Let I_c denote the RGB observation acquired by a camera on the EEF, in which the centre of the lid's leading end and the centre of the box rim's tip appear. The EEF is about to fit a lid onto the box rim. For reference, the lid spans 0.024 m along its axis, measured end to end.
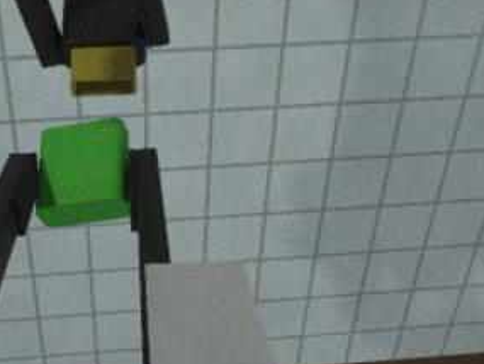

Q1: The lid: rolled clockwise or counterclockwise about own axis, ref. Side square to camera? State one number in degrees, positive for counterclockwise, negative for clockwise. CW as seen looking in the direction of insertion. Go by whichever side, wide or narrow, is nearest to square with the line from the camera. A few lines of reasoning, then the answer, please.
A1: Across its leading end, its midline runs from (45, 140) to (126, 127)
Square to the camera, that would run from (42, 132) to (127, 135)
So it's rolled about 18° counterclockwise
Answer: 18
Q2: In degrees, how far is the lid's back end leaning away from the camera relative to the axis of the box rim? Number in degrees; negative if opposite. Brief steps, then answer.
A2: Leading end at (85, 133)
20 mm back along its center line: (83, 199)
If it were straight, that would be at (84, 198)
The difference has a component of 0.4 px away from the camera
At about 2.04 px/mm, that's 0.4 / 2.04 = 0.2 mm
Its back end leans asin(0.2 / 20) = 1° that way, so its leading end points toward the camera
Answer: 1
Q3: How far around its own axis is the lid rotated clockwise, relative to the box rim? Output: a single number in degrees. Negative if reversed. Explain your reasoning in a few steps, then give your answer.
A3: Across its leading end, its midline runs from (45, 140) to (126, 127)
Matched to the box rim, that would run from (43, 135) to (127, 132)
So it's rolled about 12° counterclockwise
Answer: -12
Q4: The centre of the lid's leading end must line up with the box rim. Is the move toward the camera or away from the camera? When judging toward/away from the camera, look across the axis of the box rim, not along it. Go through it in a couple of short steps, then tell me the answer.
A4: Leading end at (85, 133), box rim at (103, 87)
Gap along the axis ≈ 18.9 mm
Pushed straight on, it lands at (86, 80)
Its miss has a component of 6.8 px toward the camera
Scale that way ≈ 2.29 px/mm
Offset = 6.8 / 2.29 = 3.0 mm
Answer: away
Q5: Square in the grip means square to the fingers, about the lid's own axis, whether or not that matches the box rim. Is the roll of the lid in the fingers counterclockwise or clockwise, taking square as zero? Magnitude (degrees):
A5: counterclockwise, 12°
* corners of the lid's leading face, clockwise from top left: (38, 129), (121, 115), (131, 138), (52, 150)
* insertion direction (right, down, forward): [-0.03, -0.81, 0.59]
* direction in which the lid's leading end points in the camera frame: [-0.02, -0.81, 0.58]
